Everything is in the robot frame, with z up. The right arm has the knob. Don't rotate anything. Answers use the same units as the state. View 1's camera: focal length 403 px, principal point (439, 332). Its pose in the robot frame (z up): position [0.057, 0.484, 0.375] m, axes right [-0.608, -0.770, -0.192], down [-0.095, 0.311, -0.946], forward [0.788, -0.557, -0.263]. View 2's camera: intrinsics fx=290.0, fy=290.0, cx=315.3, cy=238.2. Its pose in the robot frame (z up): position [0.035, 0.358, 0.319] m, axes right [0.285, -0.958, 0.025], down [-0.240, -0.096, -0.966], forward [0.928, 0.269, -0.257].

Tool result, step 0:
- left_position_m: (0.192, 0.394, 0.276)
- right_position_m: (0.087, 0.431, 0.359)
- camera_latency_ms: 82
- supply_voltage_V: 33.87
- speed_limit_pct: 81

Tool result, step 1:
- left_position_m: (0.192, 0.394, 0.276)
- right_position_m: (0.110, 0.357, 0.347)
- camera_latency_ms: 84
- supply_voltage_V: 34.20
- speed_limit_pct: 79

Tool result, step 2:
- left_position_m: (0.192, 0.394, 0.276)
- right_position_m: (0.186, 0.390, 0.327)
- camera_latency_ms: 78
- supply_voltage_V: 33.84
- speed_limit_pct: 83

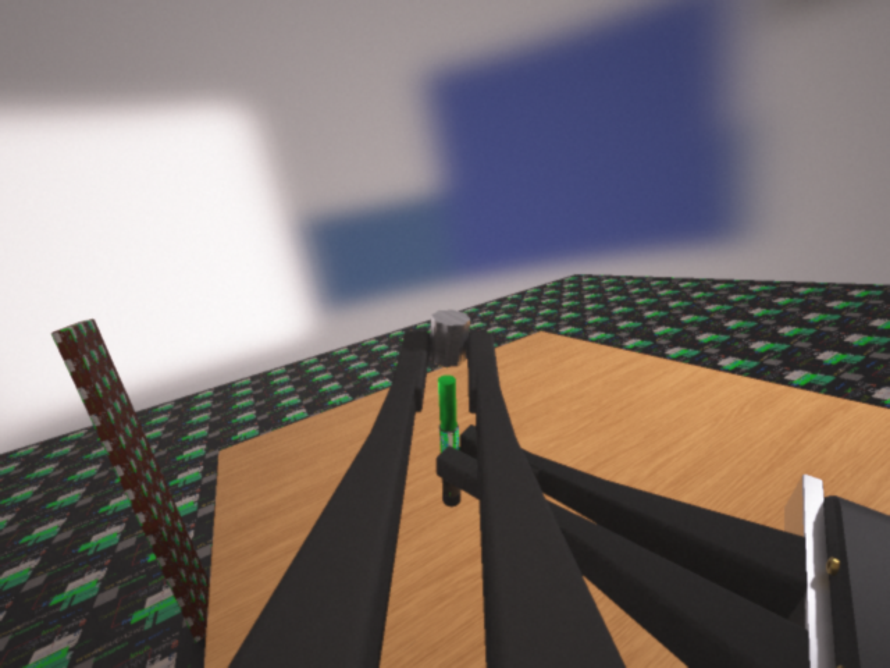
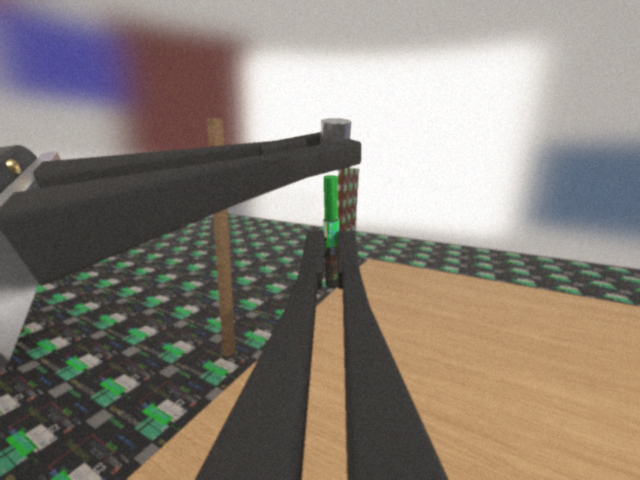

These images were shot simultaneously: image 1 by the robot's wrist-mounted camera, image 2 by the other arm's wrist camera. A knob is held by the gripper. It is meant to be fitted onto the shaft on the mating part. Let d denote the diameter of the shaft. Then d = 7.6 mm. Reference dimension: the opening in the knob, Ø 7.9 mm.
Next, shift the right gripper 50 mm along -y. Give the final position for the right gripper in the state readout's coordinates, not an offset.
(0.186, 0.340, 0.327)
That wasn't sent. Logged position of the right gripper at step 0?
(0.087, 0.431, 0.359)
